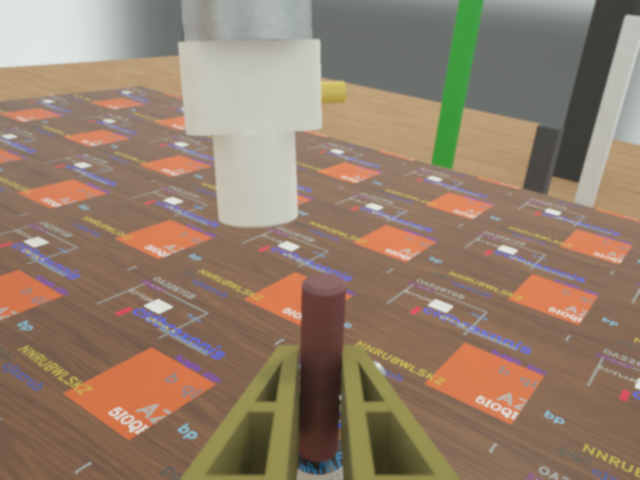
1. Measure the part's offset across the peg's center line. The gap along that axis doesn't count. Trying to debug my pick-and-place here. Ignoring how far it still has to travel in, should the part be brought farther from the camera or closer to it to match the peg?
Closer
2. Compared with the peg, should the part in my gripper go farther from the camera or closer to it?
It should go closer to the camera.
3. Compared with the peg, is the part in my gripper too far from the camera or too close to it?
It's too far from the camera.
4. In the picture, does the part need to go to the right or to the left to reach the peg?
It needs to go to the right.
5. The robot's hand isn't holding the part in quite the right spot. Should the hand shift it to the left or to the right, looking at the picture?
It should shift it to the right.
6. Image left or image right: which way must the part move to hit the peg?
Image right
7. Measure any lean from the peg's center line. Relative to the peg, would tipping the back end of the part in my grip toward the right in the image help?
Yes
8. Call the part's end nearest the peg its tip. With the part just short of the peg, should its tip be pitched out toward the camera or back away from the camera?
Back away from the camera
